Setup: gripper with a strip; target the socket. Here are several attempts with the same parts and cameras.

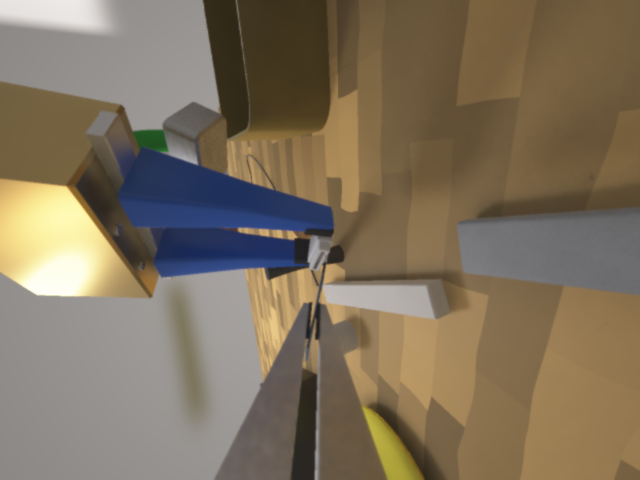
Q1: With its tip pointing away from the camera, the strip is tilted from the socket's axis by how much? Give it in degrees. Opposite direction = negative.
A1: 3
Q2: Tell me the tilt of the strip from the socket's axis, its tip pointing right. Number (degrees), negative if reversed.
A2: 6
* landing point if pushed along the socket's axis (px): (326, 248)
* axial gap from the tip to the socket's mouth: 10.4 mm

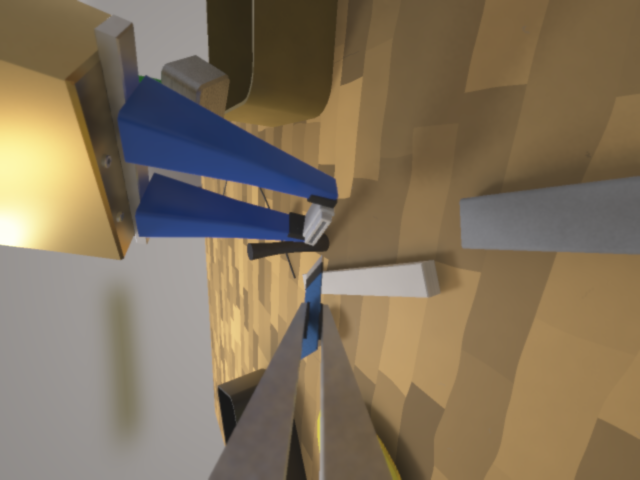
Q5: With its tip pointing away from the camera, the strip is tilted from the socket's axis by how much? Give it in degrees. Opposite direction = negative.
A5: 0
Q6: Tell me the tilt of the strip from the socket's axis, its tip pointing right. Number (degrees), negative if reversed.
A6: 0
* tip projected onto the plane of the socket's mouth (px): (317, 233)
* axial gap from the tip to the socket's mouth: 21.1 mm

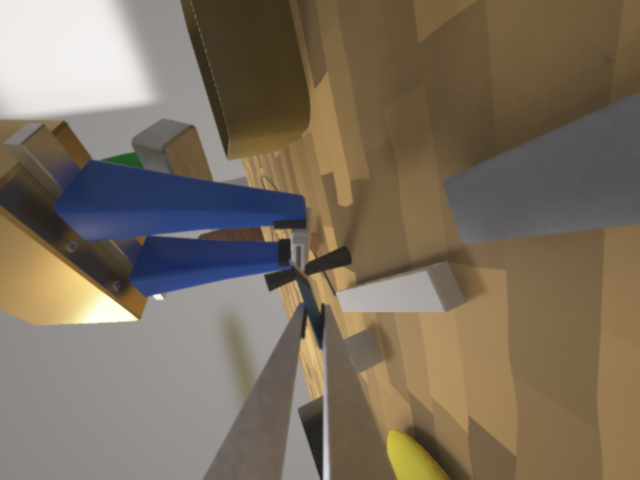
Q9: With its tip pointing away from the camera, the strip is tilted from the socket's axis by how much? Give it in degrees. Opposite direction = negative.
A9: 5
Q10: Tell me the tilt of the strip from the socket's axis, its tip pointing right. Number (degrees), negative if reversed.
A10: -23
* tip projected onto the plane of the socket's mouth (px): (298, 262)
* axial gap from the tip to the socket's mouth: 3.0 mm

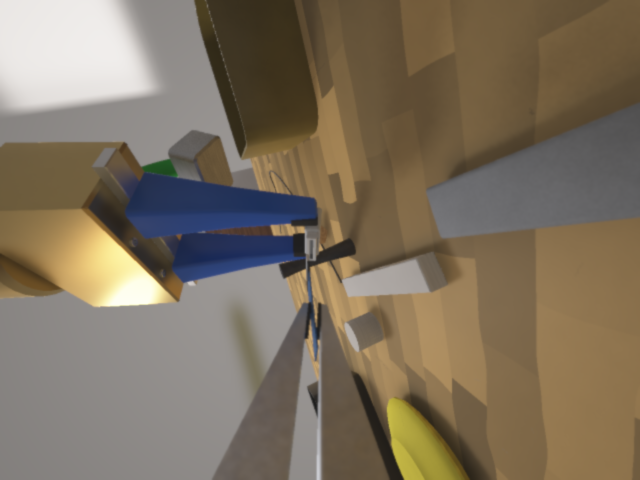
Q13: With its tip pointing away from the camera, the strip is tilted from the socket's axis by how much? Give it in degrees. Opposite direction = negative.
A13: 4
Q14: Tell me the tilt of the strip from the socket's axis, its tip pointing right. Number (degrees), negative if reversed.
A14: -10
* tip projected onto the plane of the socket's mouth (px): (310, 233)
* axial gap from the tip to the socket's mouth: 20.6 mm

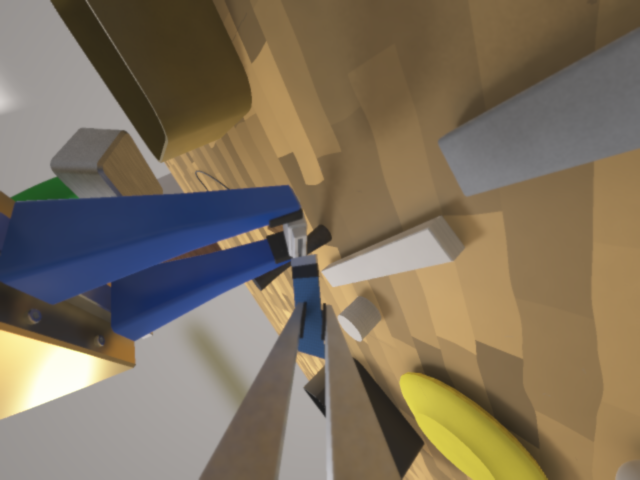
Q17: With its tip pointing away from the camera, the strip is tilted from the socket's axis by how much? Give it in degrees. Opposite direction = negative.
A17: -25
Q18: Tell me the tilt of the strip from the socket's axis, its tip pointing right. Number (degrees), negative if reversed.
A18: 11
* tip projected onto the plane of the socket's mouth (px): (300, 247)
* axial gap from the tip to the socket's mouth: 5.1 mm

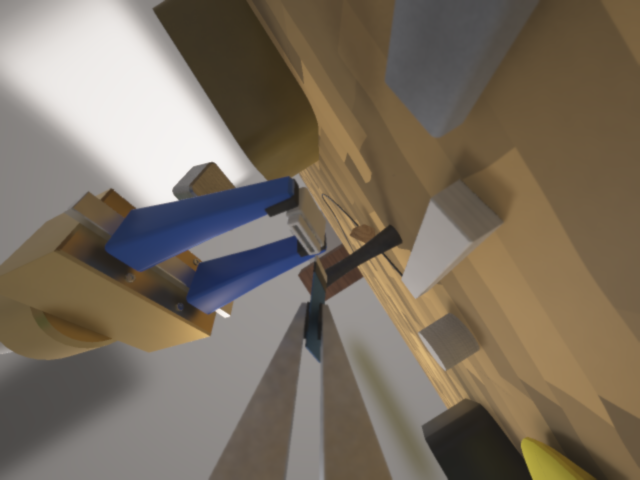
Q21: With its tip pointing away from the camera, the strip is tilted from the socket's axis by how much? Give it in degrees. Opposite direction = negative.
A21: 0
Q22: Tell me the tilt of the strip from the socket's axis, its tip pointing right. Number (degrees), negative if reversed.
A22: 0
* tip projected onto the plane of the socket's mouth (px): (322, 259)
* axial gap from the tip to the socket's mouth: 4.3 mm

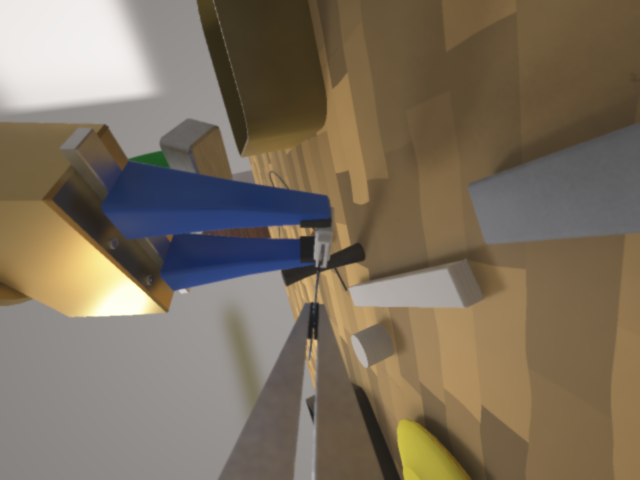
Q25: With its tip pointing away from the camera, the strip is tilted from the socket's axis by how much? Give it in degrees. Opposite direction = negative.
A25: -2
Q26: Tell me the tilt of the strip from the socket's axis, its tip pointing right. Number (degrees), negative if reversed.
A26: 1
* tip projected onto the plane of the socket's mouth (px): (320, 252)
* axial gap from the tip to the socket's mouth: 6.6 mm
